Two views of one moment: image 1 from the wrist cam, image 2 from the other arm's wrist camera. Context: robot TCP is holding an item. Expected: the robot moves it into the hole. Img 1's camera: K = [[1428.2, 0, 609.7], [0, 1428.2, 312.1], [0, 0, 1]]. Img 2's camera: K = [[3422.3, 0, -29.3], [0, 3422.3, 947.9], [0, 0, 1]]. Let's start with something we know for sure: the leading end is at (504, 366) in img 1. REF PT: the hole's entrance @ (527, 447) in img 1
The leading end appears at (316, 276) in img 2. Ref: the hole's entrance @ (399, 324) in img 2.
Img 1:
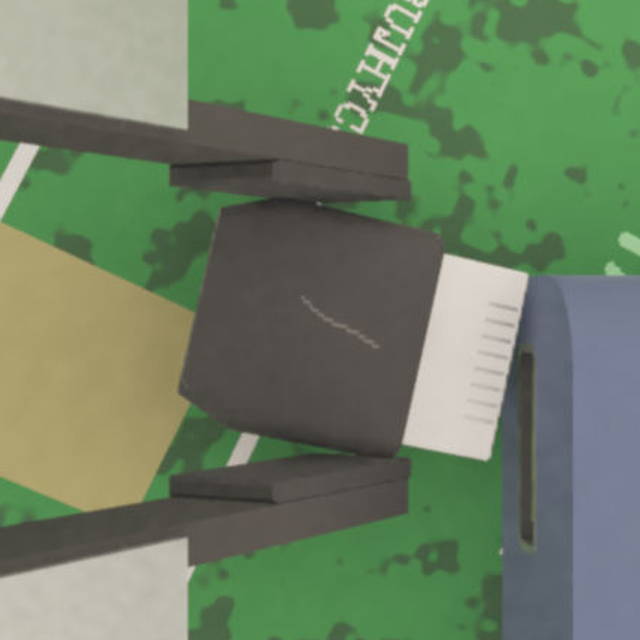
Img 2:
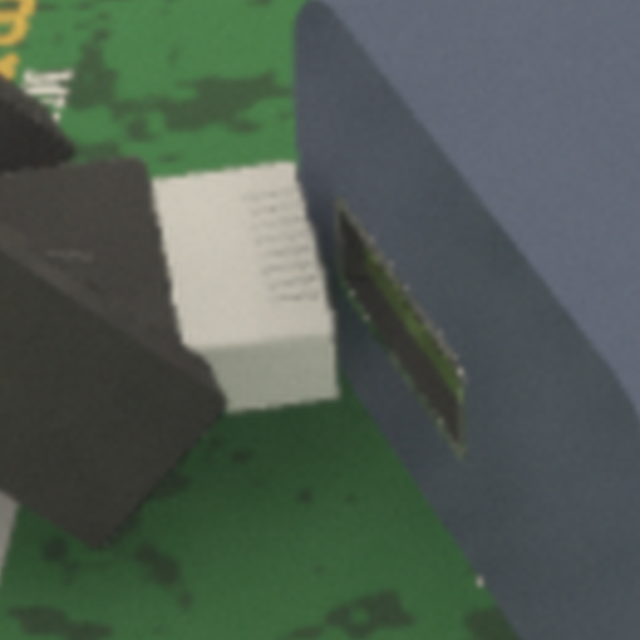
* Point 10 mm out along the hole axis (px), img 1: (440, 450)
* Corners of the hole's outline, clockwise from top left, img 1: (520, 351), (534, 352), (534, 547), (520, 539)
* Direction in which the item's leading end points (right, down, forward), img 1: [0.93, 0.22, 0.30]
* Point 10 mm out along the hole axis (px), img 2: (256, 363)
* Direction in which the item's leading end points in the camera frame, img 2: [0.99, -0.13, -0.04]
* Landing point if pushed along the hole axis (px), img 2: (350, 267)
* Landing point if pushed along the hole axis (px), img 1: (524, 366)
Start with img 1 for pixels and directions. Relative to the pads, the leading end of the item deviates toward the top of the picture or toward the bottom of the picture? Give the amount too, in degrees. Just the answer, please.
13° down
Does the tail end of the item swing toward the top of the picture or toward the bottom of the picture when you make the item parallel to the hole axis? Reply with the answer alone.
Down
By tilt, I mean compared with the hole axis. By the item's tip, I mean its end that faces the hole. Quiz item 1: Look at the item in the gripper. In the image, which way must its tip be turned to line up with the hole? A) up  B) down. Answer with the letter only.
A
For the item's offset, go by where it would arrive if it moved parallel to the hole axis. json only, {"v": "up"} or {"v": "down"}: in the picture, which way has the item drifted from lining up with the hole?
{"v": "up"}
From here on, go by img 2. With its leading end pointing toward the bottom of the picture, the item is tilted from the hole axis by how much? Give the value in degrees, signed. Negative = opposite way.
7
